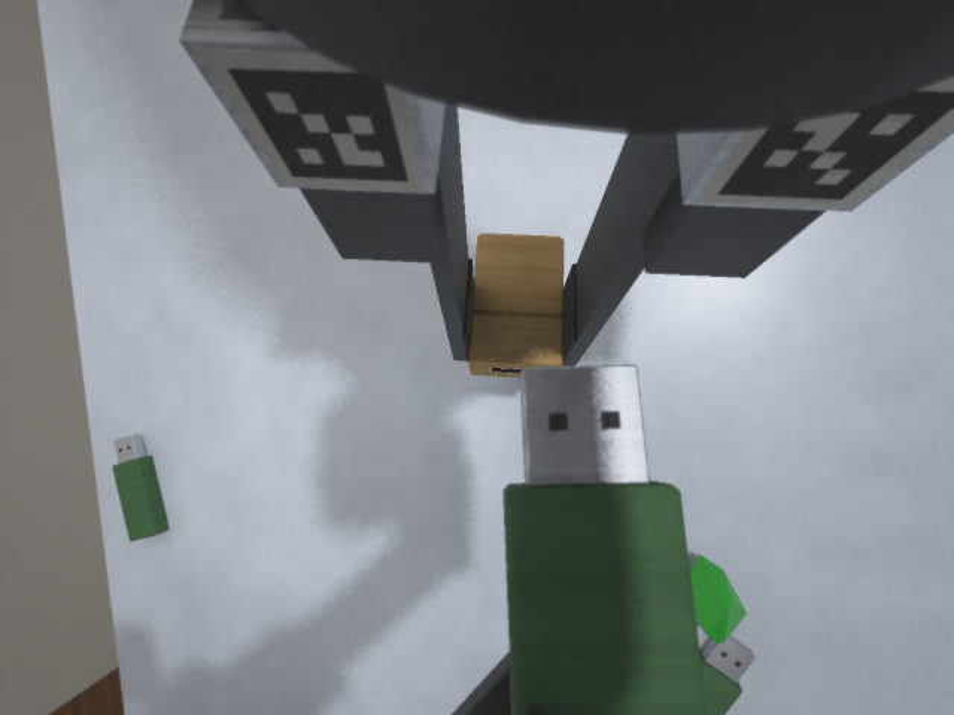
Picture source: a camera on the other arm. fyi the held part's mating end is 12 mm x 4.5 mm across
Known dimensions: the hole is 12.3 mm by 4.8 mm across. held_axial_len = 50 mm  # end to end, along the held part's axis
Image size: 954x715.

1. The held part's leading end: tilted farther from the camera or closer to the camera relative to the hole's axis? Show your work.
Leading end at (575, 369)
30 mm back along its center line: (599, 682)
If it were straight, that would be at (573, 689)
The difference has a component of 8.5 px farther from the camera
At about 5.19 px/mm, that's 8.5 / 5.19 = 1.6 mm
Its tail end leans asin(1.6 / 30) = 3° that way, so its leading end points closer to the camera
Answer: Closer
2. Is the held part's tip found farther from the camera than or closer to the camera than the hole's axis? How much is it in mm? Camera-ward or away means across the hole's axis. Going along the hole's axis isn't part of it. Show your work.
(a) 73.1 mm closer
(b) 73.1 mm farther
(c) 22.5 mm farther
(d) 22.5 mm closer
Leading end at (575, 369), hole at (513, 370)
Gap along the axis ≈ 16.6 mm
Pushed straight in, it lands at (576, 232)
Its miss has a component of 116.3 px closer to the camera
Scale that way ≈ 1.59 px/mm
Offset = 116.3 / 1.59 = 73.1 mm
Answer: a
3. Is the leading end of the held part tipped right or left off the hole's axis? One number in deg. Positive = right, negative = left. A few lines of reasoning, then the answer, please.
Leading end at (575, 369)
30 mm back along its center line: (599, 682)
If it were straight, that would be at (573, 689)
The difference has a component of 29.2 px right
At about 11.11 px/mm, that's 29.2 / 11.11 = 2.6 mm
Its tail end leans asin(2.6 / 30) = 5° that way, so its leading end points left
Answer: -5
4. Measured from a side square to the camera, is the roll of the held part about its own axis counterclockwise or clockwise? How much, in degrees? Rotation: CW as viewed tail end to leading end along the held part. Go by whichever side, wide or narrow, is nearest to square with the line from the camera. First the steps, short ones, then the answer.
Across its leading end, its midline runs from (520, 371) to (631, 367)
Square to the camera, that would run from (520, 373) to (633, 365)
So it's rolled about 12° clockwise
Answer: 12° clockwise
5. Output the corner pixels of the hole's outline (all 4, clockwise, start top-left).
(491, 367), (536, 370), (534, 373), (491, 371)
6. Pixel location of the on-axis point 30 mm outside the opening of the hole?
(508, 481)
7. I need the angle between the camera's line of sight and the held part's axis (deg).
80
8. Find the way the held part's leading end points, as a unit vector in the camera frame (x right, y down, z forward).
[-0.03, -0.98, 0.21]
